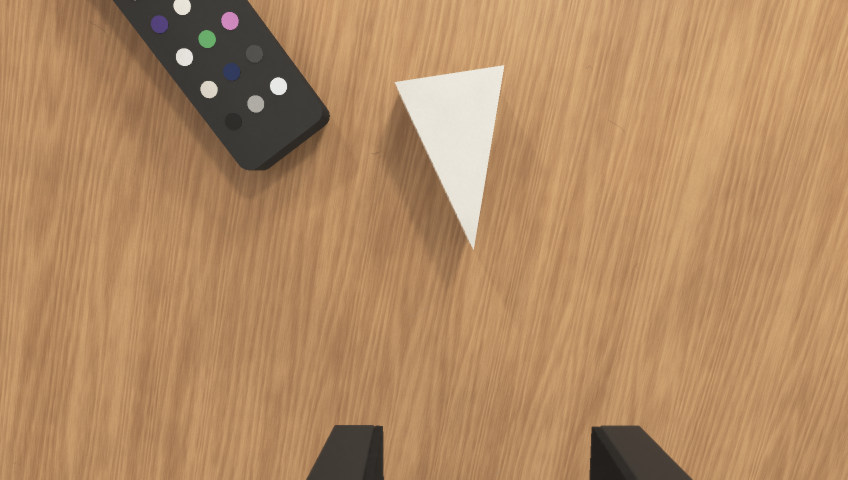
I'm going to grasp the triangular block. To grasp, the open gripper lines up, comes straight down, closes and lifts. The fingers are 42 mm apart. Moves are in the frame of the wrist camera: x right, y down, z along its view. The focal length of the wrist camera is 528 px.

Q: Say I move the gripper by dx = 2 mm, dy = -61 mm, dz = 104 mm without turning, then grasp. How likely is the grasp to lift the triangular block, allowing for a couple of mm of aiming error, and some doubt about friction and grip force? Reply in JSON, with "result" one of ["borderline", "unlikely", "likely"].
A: {"result": "borderline"}

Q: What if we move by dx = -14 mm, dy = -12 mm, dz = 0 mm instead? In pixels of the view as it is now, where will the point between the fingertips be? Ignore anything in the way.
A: [419, 408]

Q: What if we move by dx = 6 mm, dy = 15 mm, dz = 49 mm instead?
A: [485, 446]

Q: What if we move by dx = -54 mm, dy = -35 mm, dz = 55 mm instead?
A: [290, 278]

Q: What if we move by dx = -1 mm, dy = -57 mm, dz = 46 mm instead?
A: [465, 203]
